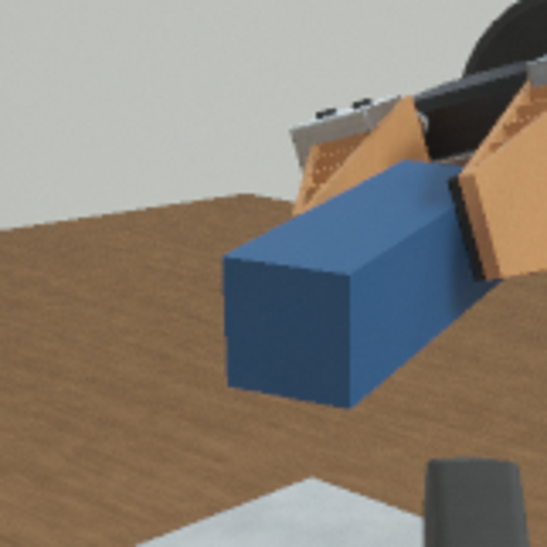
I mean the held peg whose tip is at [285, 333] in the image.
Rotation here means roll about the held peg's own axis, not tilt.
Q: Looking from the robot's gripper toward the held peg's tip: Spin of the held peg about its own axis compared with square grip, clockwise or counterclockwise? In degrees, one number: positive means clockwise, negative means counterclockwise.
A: -18

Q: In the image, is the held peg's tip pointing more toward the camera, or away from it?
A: toward
